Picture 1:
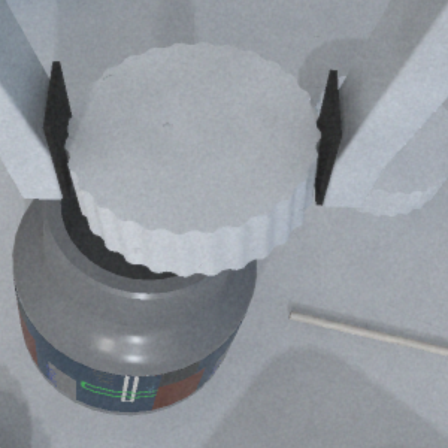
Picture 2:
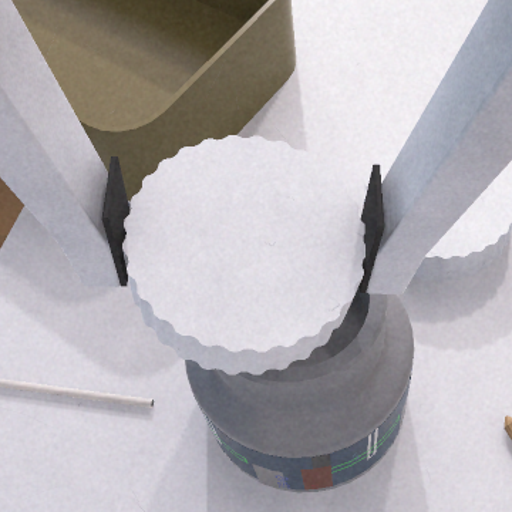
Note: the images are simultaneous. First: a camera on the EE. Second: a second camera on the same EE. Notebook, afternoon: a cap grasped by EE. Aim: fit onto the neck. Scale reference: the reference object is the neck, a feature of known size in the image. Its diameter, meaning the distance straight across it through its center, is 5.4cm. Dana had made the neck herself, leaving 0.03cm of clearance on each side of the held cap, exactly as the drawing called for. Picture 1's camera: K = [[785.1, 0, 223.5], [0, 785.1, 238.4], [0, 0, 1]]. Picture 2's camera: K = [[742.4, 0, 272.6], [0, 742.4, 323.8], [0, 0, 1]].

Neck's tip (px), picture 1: (145, 204)
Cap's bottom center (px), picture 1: (196, 175)
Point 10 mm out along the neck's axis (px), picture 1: (148, 184)
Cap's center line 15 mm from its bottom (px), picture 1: (193, 135)
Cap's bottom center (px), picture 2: (243, 268)
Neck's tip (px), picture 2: (290, 297)
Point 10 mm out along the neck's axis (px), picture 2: (287, 278)
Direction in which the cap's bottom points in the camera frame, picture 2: [-0.09, 0.37, 0.92]
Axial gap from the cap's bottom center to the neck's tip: 16.3 mm
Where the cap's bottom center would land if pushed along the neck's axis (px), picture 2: (250, 298)
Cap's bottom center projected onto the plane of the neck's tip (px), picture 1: (188, 208)
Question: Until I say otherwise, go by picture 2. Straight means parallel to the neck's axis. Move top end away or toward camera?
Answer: away
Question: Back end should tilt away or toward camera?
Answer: away
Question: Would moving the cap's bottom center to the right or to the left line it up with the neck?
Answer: Right
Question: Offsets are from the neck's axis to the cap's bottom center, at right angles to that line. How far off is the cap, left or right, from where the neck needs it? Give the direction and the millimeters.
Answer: 11.1 mm left
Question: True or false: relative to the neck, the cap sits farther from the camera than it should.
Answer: True
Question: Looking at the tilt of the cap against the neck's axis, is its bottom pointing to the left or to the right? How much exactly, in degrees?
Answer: Left, 9 degrees
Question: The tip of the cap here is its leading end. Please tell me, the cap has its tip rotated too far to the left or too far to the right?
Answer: Too far to the left.
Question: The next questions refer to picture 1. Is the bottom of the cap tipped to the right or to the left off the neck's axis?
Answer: Right
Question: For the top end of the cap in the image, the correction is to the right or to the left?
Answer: right
